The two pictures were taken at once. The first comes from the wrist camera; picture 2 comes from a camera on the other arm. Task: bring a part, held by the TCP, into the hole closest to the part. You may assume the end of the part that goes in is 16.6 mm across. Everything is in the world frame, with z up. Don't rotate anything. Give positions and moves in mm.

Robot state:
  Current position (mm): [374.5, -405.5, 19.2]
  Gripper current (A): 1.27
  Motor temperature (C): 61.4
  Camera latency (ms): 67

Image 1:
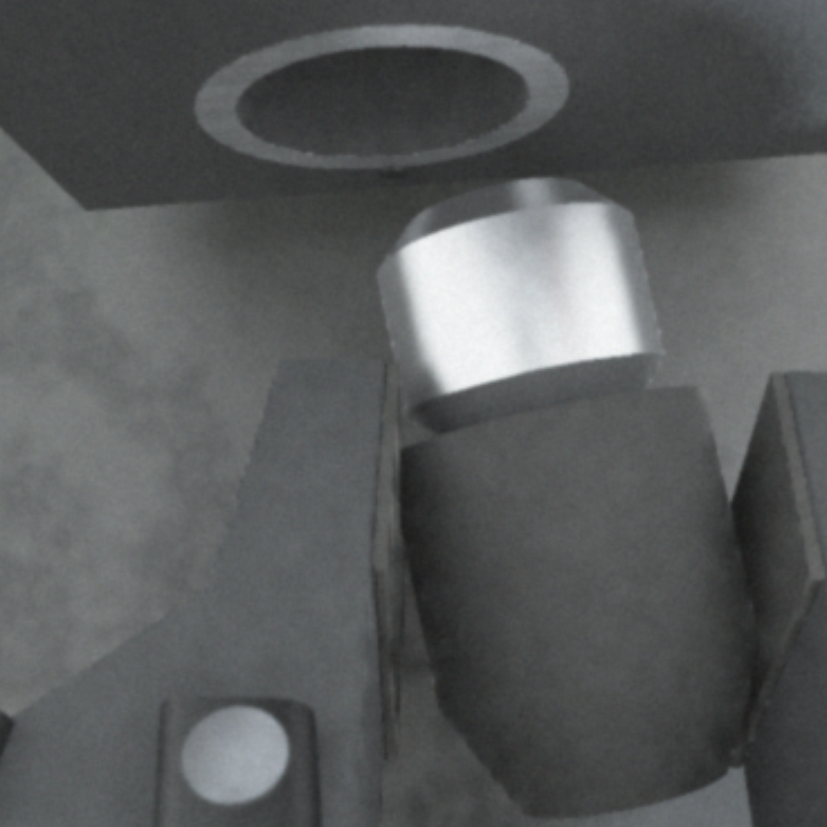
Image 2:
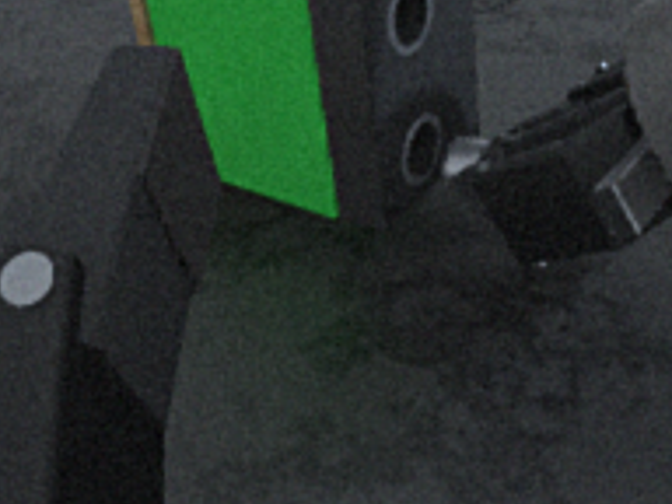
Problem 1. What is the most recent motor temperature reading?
61.4 C

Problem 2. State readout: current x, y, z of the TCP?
[374.5, -405.5, 19.2]
